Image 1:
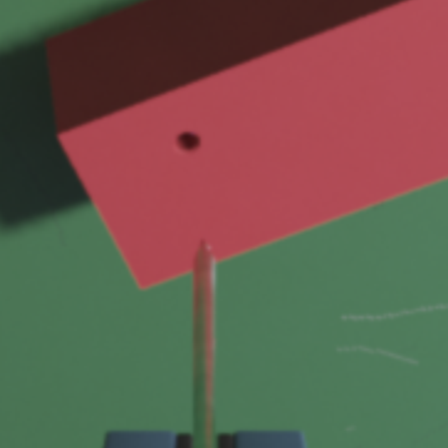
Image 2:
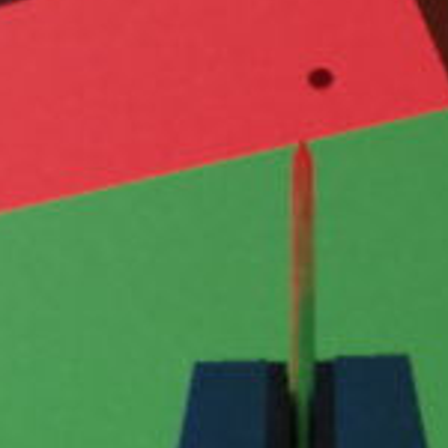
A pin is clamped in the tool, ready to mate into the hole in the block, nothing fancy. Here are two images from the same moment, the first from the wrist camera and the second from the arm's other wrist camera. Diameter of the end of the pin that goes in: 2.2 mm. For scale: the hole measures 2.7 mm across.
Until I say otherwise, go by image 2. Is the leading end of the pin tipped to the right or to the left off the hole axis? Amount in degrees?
8 degrees left

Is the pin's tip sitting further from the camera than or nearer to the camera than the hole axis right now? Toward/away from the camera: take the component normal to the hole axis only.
nearer

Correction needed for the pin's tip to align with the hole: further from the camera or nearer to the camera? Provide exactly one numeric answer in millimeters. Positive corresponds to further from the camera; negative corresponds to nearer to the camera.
+2.8
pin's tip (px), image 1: (203, 239)
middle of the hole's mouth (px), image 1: (186, 143)
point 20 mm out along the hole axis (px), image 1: (213, 260)
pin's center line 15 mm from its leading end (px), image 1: (203, 336)
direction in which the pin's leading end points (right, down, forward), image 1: [0.00, -0.72, 0.70]
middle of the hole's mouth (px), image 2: (322, 79)
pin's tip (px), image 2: (302, 139)
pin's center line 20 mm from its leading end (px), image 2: (303, 284)
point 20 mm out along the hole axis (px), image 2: (294, 207)
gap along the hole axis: 13.3 mm
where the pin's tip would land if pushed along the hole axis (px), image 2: (320, 57)
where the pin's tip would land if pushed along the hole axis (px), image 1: (186, 163)
